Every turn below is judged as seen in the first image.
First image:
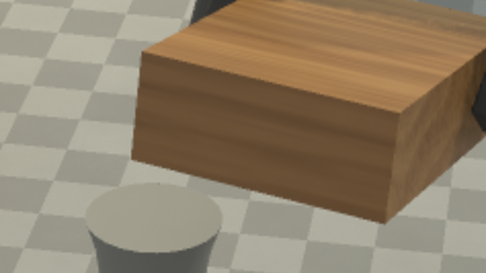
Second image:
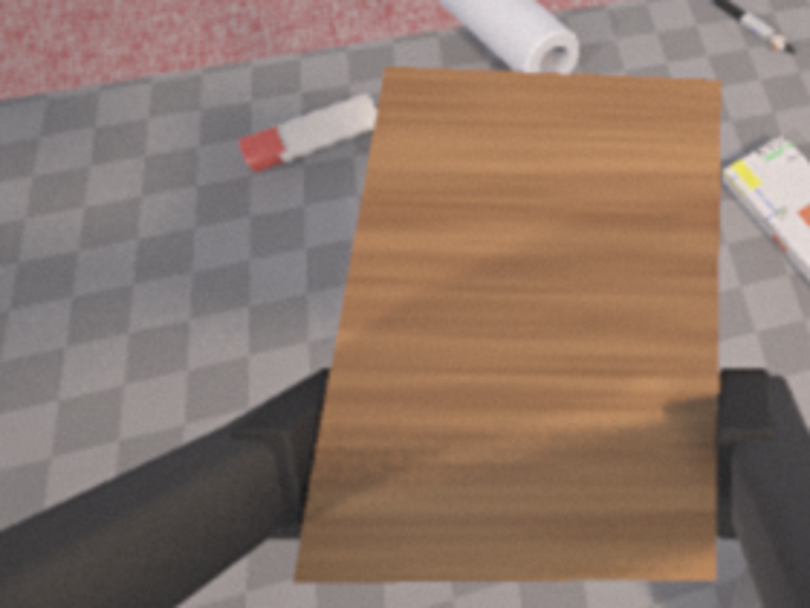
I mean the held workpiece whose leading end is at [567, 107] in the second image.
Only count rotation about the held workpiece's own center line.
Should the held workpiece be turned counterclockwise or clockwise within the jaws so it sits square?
clockwise
